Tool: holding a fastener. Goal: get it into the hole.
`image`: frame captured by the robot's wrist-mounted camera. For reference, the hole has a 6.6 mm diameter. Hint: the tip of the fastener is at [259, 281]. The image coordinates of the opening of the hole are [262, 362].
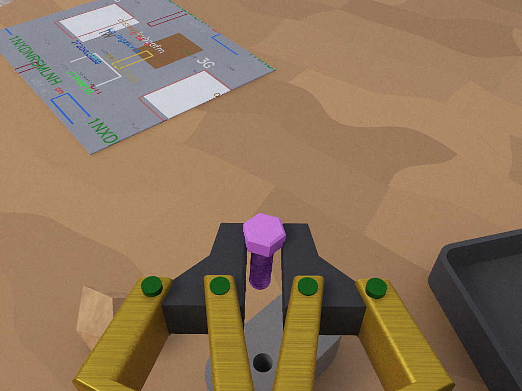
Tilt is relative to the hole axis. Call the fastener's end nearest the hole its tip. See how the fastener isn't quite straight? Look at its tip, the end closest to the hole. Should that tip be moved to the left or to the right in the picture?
Right

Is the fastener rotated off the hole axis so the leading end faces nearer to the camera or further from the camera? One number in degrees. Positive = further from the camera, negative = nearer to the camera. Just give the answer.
1

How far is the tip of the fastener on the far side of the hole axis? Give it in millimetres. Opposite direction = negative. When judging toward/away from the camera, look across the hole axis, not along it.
5.2

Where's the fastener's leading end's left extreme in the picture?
[249, 280]

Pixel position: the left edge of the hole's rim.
[252, 362]

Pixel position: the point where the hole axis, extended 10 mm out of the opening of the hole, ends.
[263, 348]

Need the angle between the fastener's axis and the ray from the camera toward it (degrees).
32

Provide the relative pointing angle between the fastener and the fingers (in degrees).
89

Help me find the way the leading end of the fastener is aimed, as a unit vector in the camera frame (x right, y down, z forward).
[-0.05, 0.67, 0.74]

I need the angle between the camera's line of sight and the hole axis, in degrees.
25

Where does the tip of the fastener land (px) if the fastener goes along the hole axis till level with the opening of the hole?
[257, 347]

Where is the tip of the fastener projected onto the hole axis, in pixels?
[265, 297]

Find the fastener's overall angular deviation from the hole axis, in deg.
2
